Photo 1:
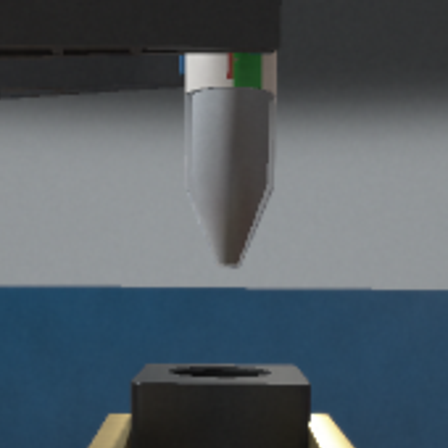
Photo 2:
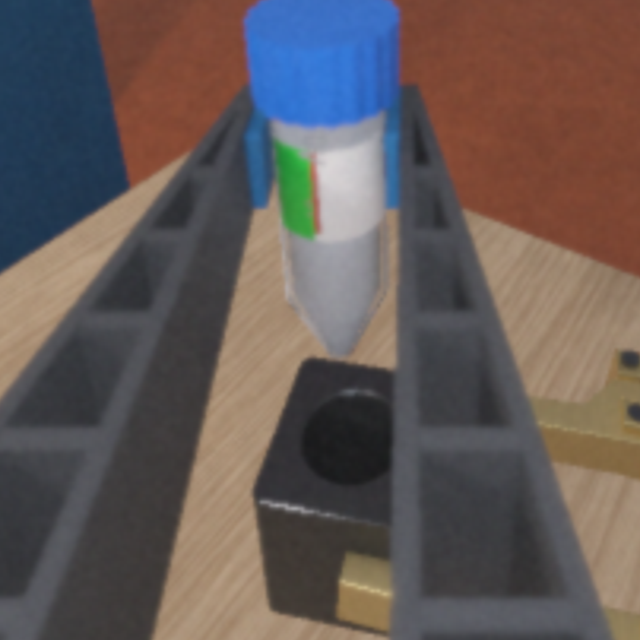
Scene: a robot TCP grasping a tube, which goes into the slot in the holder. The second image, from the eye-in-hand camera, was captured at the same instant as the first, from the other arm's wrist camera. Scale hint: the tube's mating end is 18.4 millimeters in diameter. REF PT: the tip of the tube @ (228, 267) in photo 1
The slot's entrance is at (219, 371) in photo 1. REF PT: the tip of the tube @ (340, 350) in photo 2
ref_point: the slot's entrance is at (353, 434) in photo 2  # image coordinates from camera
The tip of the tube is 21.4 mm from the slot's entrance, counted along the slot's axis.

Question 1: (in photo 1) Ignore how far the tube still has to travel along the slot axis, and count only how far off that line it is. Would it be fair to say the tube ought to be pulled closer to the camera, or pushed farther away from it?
pulled
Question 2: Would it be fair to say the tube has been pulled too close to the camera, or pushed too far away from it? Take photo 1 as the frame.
pushed
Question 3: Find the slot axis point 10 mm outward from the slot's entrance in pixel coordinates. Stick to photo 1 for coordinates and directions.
(220, 323)
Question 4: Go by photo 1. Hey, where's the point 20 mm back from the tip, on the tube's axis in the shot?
(229, 169)
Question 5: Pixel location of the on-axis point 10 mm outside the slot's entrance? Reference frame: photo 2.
(351, 400)
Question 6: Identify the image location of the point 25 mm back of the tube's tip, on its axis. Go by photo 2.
(335, 248)
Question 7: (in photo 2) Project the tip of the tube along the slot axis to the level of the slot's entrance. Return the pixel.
(344, 426)
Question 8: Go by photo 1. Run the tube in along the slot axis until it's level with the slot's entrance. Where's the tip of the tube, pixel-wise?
(226, 370)
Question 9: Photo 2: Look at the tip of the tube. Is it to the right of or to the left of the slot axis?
Left
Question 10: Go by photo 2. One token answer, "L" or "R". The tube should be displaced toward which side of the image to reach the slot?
R
